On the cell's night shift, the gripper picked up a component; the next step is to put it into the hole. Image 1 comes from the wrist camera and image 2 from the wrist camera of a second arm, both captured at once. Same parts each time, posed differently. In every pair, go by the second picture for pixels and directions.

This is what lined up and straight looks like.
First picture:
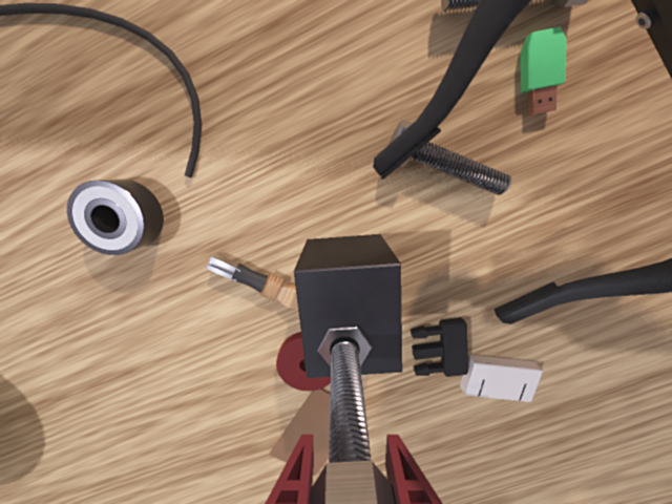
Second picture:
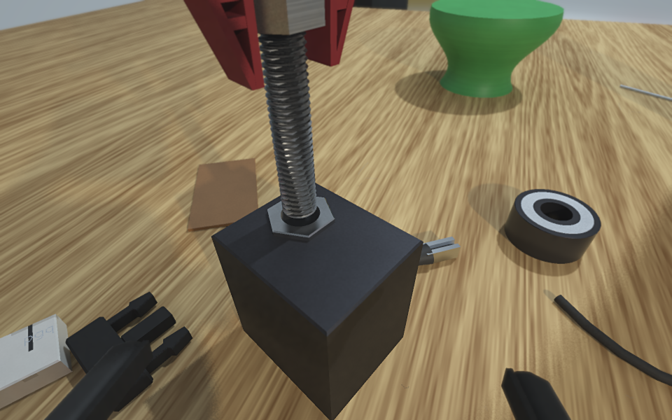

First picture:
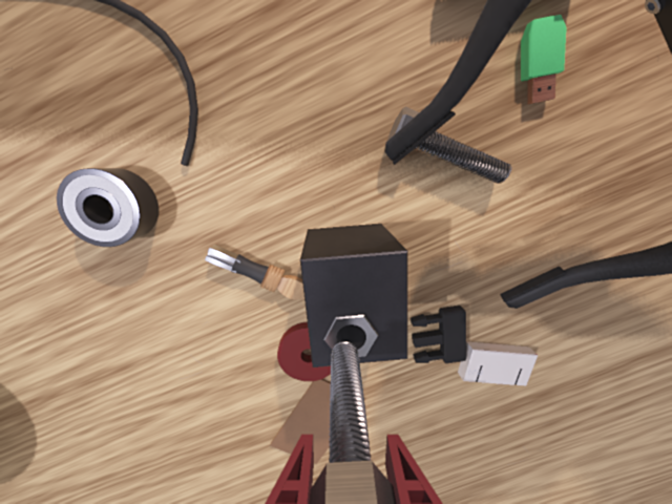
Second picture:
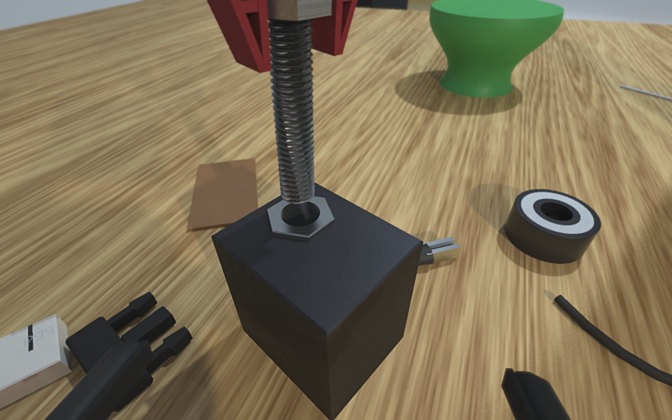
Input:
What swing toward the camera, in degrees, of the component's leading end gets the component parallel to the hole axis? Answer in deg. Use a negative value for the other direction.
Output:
0

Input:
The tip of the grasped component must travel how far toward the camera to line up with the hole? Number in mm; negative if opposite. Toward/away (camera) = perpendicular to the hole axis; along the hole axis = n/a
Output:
5.7

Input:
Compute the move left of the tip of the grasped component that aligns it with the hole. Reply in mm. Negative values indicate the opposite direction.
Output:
-0.2
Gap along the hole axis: 3.8 mm

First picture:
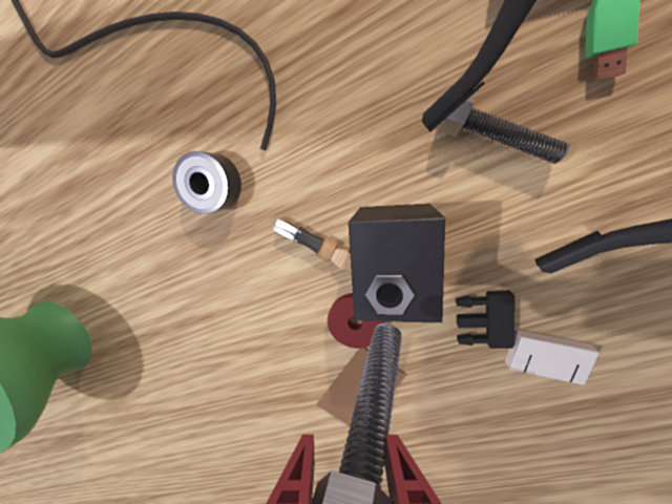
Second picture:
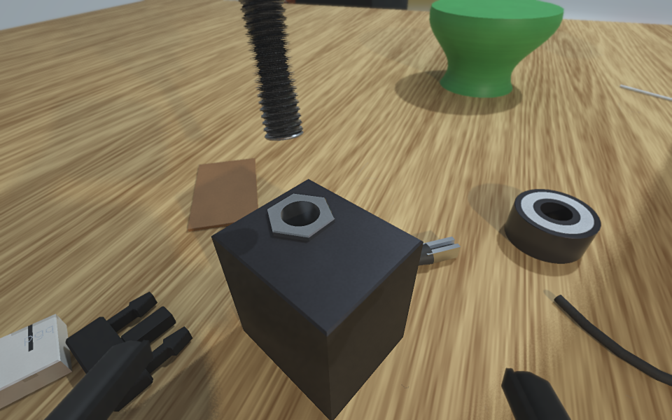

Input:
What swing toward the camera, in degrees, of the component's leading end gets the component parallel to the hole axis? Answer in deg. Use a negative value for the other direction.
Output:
-16

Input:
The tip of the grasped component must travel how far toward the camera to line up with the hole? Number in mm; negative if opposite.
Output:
3.9

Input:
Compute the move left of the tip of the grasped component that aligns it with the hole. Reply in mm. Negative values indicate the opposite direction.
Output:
-2.2
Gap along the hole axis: 27.3 mm
